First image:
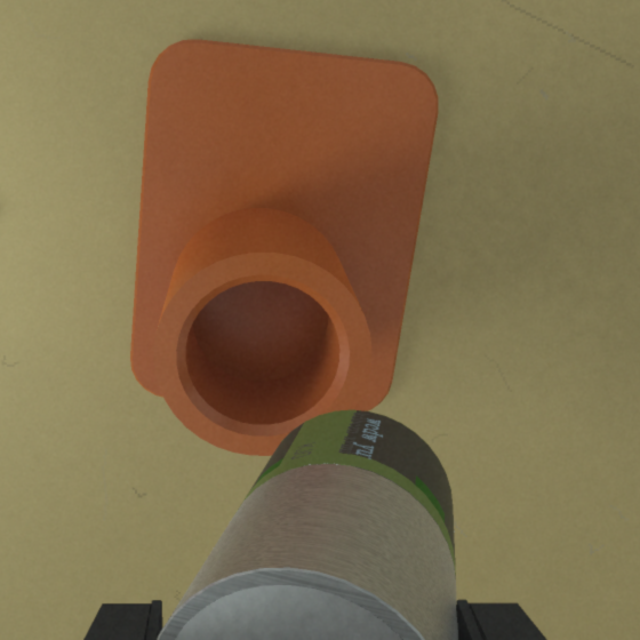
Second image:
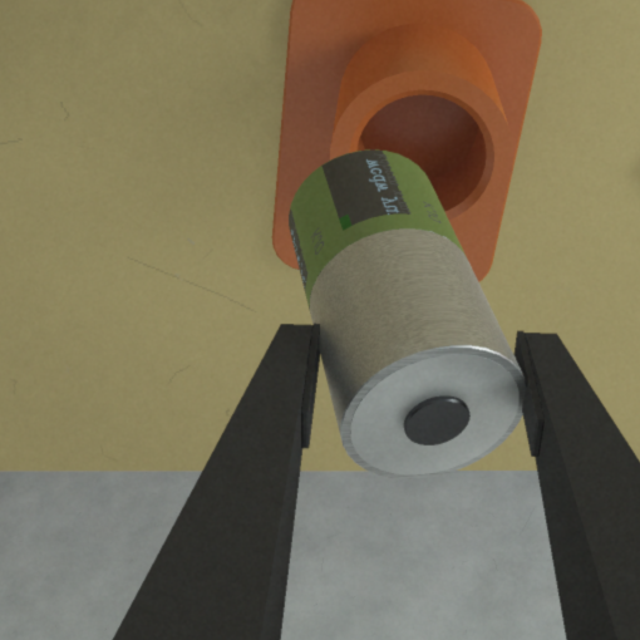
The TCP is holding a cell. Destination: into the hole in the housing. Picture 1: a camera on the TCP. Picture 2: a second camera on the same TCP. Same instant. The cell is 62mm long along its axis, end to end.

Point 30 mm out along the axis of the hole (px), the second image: [424, 207]
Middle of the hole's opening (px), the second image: [421, 160]
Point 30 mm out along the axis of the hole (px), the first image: [266, 415]

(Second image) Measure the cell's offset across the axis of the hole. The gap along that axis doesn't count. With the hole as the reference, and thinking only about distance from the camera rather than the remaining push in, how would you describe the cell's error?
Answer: Closer to the camera than the target
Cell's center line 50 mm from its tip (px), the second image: [419, 372]
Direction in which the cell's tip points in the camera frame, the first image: [0.22, -0.13, 0.97]
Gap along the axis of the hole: 49.3 mm
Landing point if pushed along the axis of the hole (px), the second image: [367, 134]

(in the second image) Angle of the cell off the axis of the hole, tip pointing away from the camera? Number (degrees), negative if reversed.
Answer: -10

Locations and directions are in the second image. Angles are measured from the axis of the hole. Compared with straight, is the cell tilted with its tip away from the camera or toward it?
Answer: It's tilted with its tip toward the camera.
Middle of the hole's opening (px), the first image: [262, 358]
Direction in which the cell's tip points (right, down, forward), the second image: [-0.21, -0.62, 0.75]
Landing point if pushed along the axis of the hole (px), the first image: [327, 386]
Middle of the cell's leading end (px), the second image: [362, 213]

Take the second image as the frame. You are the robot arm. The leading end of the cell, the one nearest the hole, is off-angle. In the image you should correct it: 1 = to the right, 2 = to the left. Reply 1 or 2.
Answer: 1
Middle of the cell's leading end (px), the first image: [355, 501]
